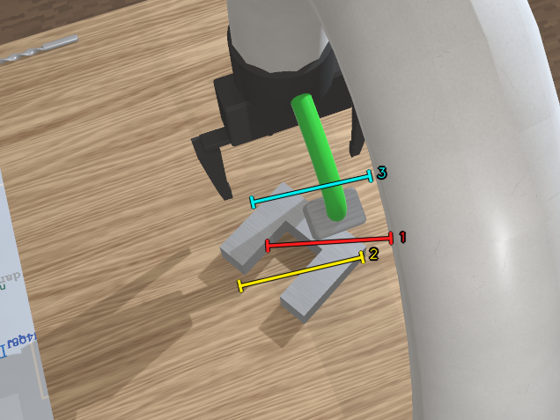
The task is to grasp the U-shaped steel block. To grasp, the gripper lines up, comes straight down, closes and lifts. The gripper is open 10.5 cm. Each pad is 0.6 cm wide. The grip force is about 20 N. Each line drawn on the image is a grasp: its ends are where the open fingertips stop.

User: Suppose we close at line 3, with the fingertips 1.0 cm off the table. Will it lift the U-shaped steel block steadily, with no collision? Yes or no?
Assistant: No
